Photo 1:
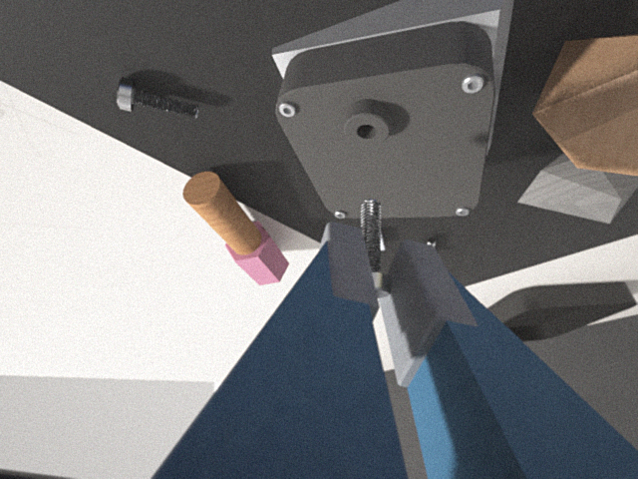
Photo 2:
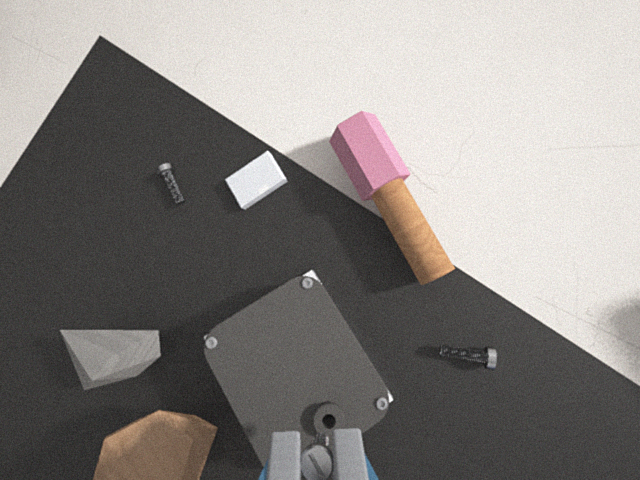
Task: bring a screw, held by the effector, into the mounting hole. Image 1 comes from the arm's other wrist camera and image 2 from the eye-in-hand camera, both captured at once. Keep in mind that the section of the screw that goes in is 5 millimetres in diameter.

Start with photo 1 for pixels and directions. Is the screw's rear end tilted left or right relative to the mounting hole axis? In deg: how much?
right, 5 deg

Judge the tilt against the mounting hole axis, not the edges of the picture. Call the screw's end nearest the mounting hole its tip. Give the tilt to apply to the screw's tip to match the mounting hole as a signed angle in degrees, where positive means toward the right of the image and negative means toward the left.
+5°

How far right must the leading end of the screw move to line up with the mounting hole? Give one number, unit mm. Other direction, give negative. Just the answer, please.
-3.3

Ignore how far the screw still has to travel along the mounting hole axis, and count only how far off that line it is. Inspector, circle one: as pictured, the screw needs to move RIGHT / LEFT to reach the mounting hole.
Left

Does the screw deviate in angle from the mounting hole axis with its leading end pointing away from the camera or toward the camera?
toward

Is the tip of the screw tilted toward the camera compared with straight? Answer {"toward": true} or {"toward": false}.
{"toward": true}

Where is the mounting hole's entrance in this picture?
(366, 131)

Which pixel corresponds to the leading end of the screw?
(371, 203)

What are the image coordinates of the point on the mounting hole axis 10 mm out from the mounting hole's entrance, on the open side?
(362, 161)

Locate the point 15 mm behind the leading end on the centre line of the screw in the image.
(370, 260)

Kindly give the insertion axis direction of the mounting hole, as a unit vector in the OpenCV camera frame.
[0.15, -0.90, 0.42]

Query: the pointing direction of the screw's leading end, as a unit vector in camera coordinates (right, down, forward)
[0.07, -0.92, 0.38]

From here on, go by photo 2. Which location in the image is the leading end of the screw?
(321, 440)

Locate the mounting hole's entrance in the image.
(328, 421)

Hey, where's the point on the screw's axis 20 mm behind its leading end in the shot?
(317, 461)

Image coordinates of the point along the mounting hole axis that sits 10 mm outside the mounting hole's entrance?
(330, 428)

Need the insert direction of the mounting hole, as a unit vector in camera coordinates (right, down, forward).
[-0.02, 0.23, 0.97]

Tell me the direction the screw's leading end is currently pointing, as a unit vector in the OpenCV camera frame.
[0.07, 0.25, 0.96]

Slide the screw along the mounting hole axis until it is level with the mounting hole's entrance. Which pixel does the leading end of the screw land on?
(320, 422)

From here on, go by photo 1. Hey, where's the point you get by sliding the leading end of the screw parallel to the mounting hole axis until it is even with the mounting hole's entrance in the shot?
(378, 134)
